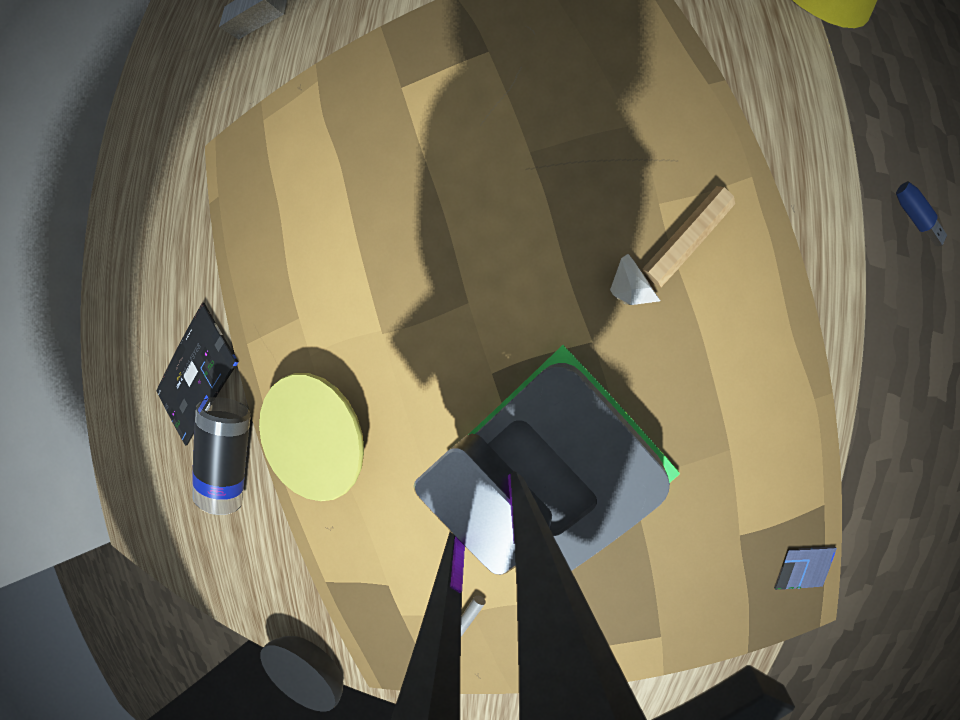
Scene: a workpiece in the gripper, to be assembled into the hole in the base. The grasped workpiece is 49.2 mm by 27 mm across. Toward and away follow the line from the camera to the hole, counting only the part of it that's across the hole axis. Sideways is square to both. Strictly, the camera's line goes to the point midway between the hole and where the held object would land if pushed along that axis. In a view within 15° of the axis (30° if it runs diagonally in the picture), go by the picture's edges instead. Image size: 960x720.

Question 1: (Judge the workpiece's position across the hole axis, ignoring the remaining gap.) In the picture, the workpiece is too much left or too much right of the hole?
Too much left
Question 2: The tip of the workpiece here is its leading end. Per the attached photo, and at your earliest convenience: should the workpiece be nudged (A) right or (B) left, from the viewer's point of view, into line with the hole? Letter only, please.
A
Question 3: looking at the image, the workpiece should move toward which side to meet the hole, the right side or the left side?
the right side
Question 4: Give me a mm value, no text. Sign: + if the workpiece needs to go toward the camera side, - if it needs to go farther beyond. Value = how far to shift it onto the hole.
10.7
